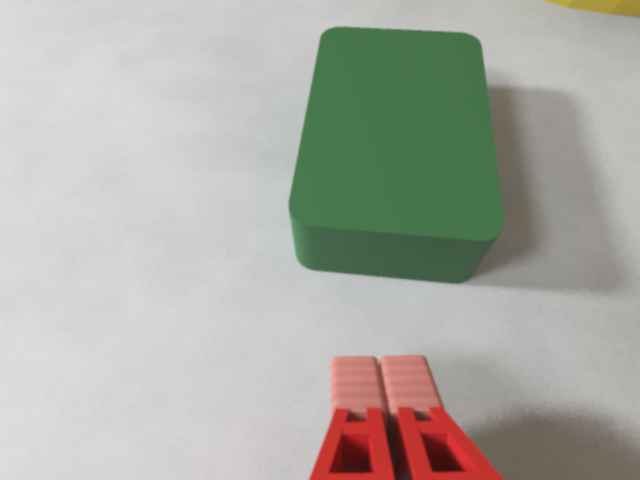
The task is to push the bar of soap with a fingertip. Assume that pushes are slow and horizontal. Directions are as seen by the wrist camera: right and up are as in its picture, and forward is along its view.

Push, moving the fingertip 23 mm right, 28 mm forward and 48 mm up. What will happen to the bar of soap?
It slides, and turns counterclockwise by about 15° (seen from above).
